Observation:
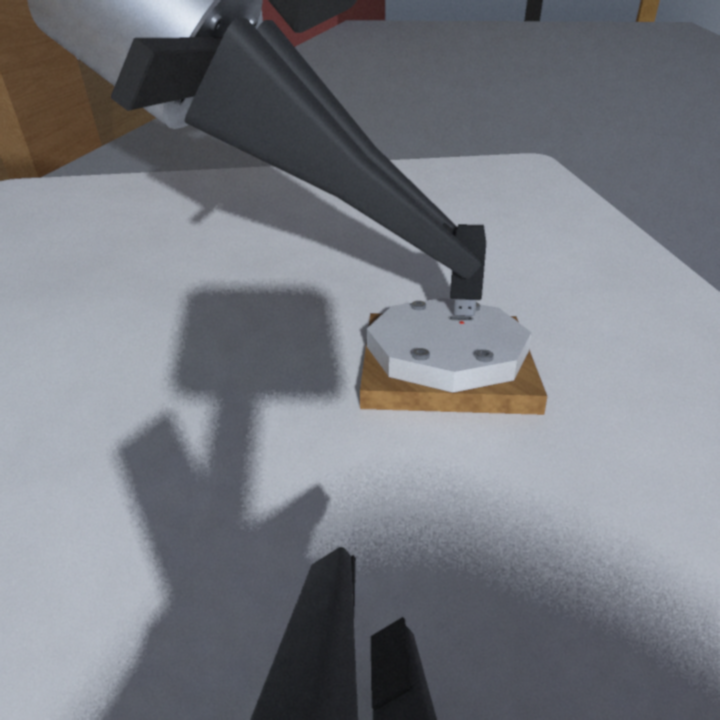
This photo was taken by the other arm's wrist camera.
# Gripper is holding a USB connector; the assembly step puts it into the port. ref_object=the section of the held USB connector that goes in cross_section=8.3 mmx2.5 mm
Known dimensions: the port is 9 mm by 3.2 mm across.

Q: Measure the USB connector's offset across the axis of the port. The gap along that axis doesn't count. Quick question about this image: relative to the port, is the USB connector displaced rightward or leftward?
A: It's displaced rightward.

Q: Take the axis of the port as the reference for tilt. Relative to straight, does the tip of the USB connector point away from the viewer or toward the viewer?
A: toward
